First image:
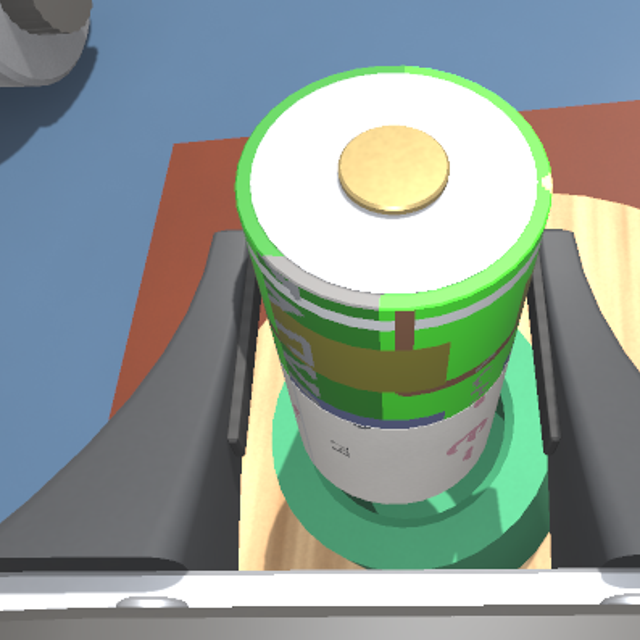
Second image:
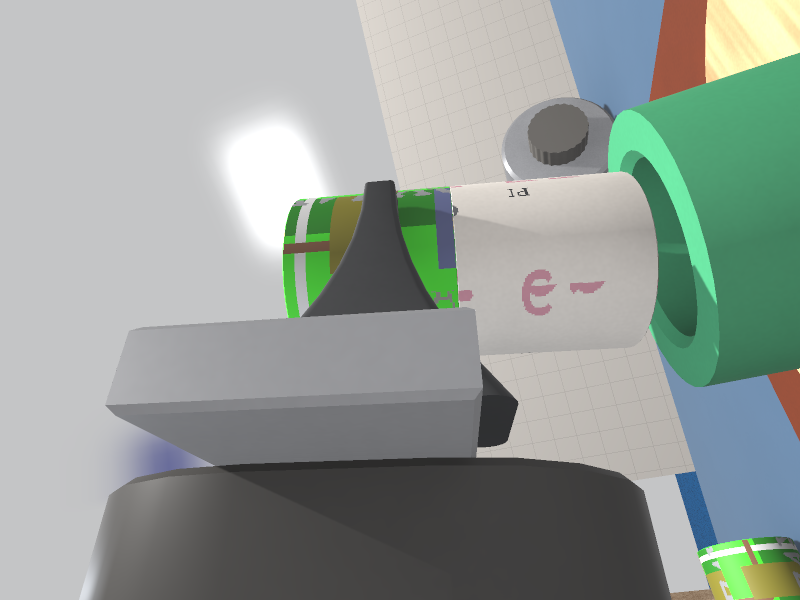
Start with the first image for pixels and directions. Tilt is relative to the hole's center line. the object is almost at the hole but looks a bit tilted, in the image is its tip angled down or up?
its tip is angled down.
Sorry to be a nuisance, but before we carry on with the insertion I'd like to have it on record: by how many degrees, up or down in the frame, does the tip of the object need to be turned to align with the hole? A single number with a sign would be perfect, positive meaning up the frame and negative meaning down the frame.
+5°
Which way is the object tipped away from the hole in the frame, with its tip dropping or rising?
dropping
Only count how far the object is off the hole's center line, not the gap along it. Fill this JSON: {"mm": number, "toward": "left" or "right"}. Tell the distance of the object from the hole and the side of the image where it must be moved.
{"mm": 1.2, "toward": "right"}
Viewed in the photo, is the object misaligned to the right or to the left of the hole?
Left
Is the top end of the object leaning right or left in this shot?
Right.
